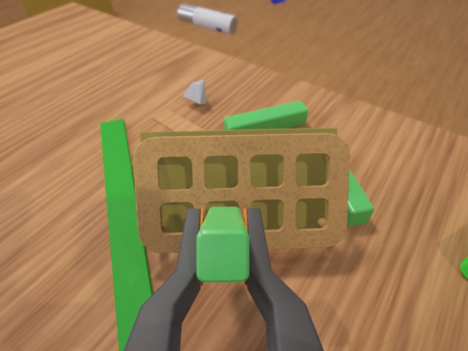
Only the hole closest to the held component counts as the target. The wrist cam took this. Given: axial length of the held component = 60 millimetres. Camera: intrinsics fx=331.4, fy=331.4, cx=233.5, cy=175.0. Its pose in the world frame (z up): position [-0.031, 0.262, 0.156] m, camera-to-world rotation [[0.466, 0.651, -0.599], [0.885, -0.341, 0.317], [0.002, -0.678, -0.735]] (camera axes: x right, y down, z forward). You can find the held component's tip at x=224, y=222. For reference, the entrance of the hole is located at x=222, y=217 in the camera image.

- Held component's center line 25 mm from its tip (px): x=224, y=232
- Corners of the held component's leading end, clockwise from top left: x=210, y=208, x=238, y=208, x=238, y=235, x=210, y=235
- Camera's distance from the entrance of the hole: 15.7 cm
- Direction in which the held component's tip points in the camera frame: [-0.02, -0.01, 1.00]
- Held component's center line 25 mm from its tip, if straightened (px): x=224, y=242
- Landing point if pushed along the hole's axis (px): x=224, y=217
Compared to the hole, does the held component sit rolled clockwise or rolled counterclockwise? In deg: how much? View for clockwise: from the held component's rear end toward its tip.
1 deg clockwise
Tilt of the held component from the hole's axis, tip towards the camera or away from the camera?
Away
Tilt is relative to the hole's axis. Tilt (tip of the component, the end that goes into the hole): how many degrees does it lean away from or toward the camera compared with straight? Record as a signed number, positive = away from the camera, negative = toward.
9°
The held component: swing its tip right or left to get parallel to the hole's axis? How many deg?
1 deg left
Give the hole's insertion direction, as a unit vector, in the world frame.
[-0.71, 0.34, -0.61]
